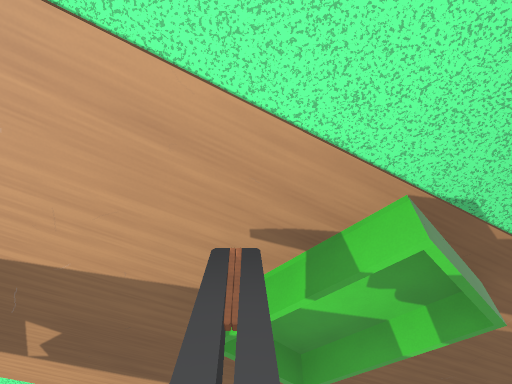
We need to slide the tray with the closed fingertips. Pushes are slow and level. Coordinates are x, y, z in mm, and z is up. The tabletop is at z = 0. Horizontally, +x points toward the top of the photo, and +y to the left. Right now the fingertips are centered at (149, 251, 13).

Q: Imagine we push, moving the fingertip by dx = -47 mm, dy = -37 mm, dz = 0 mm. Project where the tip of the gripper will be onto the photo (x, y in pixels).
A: (316, 316)

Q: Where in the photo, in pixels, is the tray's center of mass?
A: (342, 306)

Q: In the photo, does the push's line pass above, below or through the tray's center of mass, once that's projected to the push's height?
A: Below it

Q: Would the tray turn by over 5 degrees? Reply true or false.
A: true

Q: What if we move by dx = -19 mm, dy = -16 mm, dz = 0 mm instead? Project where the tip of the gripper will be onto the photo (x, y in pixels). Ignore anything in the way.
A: (276, 281)
